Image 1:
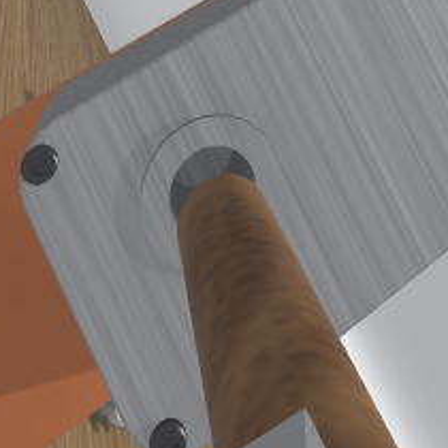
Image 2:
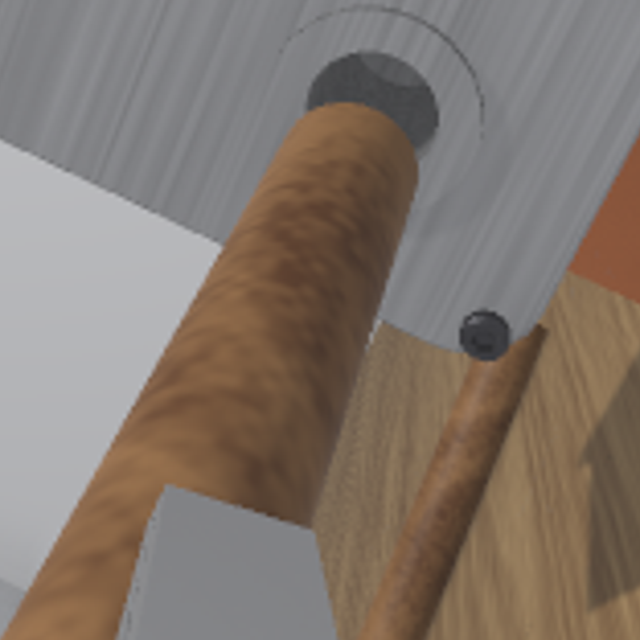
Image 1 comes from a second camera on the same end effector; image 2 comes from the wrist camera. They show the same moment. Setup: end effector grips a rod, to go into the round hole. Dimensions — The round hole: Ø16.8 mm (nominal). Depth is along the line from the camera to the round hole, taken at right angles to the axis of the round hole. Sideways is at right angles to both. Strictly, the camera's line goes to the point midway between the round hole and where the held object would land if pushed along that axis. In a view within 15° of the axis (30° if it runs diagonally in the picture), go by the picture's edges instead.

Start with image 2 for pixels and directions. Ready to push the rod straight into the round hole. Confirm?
Yes. It's lined up and straight, so slide it straight in.
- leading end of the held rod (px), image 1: [224, 225]
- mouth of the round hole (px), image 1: [213, 192]
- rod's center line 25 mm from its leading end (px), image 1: [247, 294]
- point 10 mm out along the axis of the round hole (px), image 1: [219, 212]
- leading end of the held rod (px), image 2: [348, 168]
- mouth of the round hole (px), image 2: [371, 114]
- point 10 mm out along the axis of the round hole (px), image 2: [357, 147]
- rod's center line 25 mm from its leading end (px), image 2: [300, 279]
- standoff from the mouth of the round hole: 15.9 mm
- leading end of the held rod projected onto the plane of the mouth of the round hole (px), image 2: [372, 114]
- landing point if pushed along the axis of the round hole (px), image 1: [213, 193]
